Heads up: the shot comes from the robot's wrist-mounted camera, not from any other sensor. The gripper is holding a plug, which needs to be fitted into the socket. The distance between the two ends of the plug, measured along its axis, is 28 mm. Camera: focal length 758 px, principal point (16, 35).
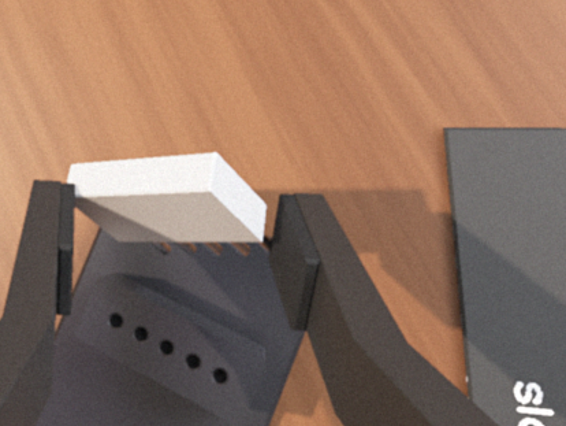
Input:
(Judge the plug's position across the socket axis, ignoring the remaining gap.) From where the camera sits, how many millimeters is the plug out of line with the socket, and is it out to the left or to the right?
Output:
11 mm, to the right
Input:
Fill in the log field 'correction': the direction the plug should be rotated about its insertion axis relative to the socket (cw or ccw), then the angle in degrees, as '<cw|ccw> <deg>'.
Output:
cw 20
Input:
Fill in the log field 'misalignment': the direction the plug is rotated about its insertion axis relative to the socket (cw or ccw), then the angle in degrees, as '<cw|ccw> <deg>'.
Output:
ccw 20
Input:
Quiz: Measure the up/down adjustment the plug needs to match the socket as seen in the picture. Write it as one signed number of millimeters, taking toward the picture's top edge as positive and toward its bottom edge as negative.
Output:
-17 mm
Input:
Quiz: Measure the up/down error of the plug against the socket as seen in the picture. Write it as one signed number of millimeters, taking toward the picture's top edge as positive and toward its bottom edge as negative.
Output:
+17 mm
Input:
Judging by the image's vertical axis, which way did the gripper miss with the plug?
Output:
Up
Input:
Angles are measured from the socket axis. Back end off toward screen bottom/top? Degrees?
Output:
Toward screen top, 25°
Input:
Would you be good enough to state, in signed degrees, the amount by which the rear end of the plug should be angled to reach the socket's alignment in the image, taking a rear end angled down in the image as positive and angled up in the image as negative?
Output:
+25°
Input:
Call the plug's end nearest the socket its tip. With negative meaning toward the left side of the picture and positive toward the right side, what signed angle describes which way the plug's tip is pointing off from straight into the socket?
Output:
+22°
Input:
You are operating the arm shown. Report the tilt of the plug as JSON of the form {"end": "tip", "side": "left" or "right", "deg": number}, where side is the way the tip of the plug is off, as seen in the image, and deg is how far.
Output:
{"end": "tip", "side": "right", "deg": 22}
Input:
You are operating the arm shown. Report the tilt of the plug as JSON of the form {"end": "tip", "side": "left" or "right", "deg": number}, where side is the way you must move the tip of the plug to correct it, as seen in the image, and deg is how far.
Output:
{"end": "tip", "side": "left", "deg": 22}
